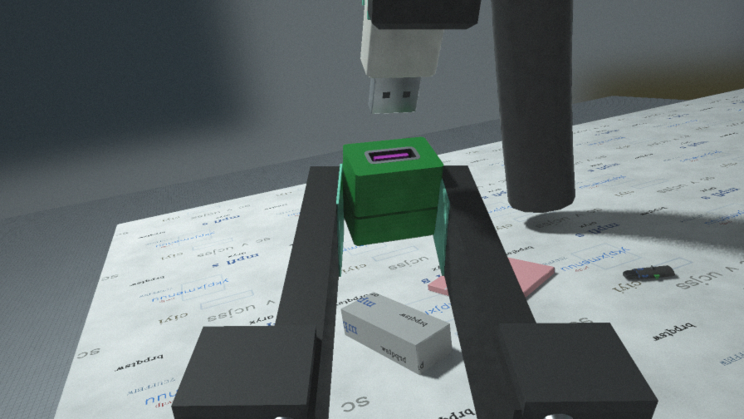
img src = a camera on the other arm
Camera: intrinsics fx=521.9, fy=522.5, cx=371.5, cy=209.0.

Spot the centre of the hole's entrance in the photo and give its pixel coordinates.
(392, 155)

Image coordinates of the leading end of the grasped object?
(391, 108)

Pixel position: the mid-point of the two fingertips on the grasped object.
(412, 12)

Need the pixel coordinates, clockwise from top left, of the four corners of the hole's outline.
(367, 152), (411, 148), (416, 157), (372, 162)

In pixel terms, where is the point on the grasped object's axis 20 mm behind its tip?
(401, 37)

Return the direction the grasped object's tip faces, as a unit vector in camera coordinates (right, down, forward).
[-0.09, 0.70, 0.70]

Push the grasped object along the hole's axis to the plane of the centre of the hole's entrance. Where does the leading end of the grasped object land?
(389, 147)

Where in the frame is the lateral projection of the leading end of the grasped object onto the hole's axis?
(394, 115)

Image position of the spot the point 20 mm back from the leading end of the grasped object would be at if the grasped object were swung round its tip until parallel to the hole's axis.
(396, 32)

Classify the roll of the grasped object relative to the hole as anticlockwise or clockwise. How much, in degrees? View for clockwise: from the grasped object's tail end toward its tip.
Clockwise, 3°

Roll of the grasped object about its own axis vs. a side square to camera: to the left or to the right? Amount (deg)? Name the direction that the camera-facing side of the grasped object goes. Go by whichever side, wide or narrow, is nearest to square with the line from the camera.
Right, 17°

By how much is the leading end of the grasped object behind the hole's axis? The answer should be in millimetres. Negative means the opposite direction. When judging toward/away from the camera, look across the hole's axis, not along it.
4.0

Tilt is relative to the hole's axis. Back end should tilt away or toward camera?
away

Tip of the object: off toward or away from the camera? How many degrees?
Away, 9°

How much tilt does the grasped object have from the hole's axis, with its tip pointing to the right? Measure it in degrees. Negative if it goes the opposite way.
-3
